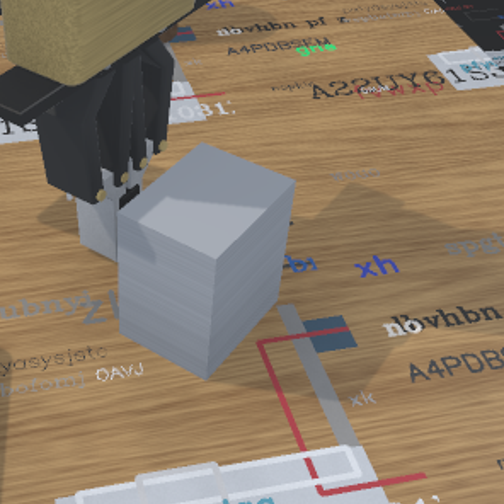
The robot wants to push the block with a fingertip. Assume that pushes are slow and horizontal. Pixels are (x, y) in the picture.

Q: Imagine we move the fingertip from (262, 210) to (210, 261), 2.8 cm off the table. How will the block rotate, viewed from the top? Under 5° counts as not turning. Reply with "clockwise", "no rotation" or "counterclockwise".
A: no rotation
